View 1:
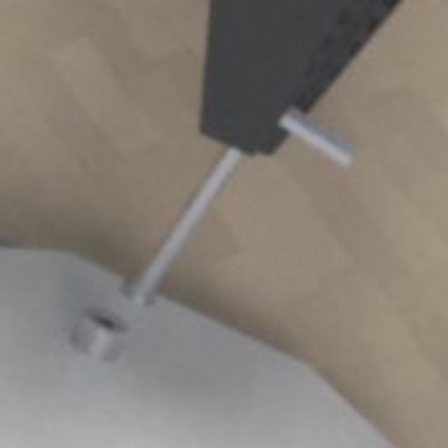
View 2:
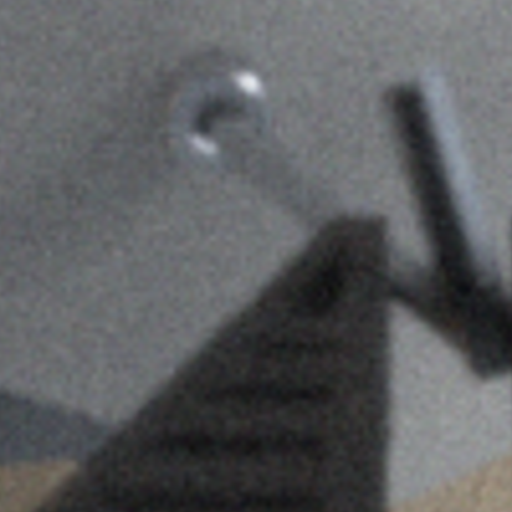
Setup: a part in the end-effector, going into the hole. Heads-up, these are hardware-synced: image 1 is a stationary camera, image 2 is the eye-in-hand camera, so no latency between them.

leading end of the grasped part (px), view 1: (140, 290)
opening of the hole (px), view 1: (106, 320)
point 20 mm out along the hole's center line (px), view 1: (165, 203)
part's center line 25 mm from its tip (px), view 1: (221, 171)
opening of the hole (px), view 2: (218, 125)
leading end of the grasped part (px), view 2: (229, 134)
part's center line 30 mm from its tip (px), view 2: (415, 278)
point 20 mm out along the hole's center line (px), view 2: (239, 273)
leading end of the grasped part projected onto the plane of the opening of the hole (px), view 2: (222, 89)
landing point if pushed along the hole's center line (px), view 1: (120, 330)
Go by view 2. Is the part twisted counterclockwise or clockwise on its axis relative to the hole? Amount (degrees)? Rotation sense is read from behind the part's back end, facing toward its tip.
Unclear from this view: probably between 6° counterclockwise and 35° counterclockwise. A closer look or another angle would help.
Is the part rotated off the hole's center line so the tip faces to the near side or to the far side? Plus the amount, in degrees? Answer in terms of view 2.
far side, 9°
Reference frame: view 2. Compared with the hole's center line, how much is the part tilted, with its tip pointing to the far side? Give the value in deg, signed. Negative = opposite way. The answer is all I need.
9
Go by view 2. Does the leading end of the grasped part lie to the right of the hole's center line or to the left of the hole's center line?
right
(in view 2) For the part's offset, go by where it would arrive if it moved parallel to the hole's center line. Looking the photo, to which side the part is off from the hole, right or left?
Right
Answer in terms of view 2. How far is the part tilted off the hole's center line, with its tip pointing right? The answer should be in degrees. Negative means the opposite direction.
-16
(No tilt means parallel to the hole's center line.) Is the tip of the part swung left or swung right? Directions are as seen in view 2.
It's swung left.
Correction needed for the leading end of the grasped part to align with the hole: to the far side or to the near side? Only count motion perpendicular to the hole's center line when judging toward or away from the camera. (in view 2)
far side
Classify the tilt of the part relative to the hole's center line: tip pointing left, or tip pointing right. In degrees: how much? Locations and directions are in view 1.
left, 6°
